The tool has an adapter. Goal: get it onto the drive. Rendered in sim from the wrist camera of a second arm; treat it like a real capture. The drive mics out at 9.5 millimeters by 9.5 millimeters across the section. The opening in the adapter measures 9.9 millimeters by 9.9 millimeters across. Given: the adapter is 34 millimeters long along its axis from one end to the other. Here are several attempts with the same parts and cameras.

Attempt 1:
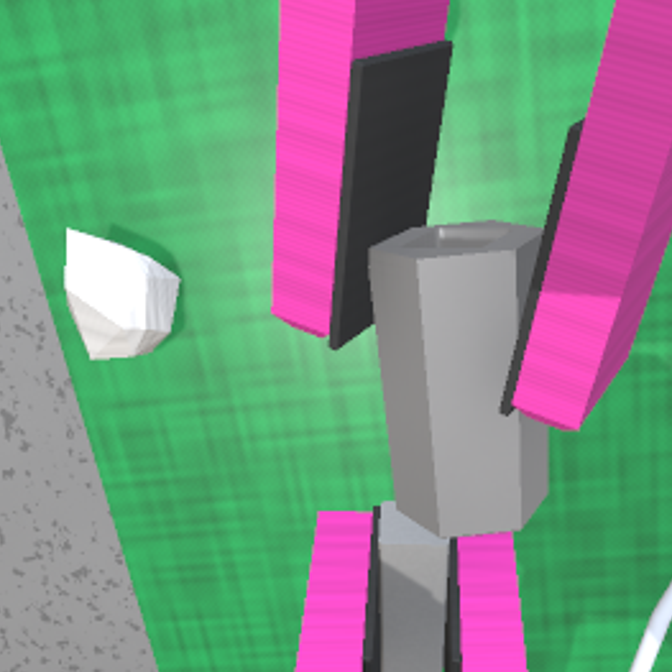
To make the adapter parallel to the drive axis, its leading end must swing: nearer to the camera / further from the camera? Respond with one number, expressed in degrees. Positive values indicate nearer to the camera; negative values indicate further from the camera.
-9

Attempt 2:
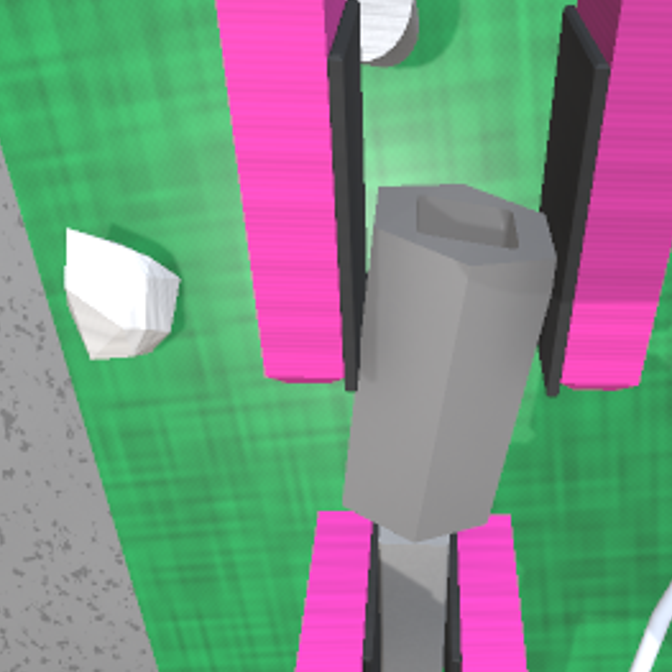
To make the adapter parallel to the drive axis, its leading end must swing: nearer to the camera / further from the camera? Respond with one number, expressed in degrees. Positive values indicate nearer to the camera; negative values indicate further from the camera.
2

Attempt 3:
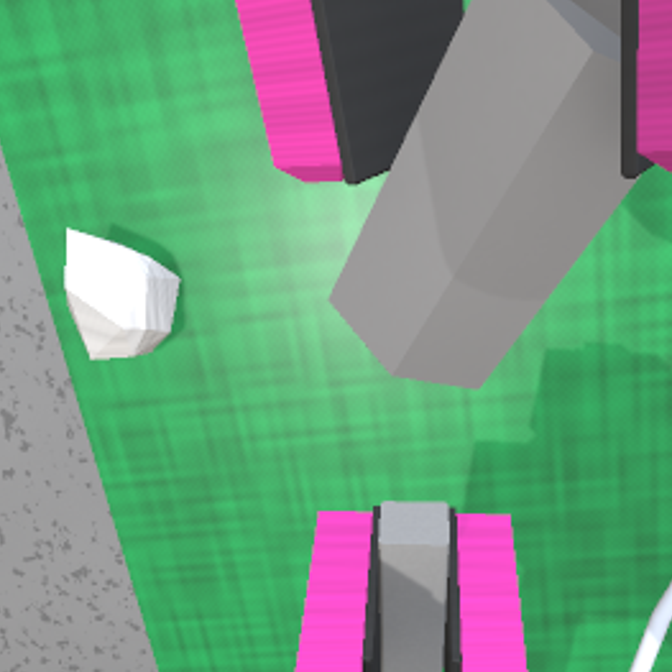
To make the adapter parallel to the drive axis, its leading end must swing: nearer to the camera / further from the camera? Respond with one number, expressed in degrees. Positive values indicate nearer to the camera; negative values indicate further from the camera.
16
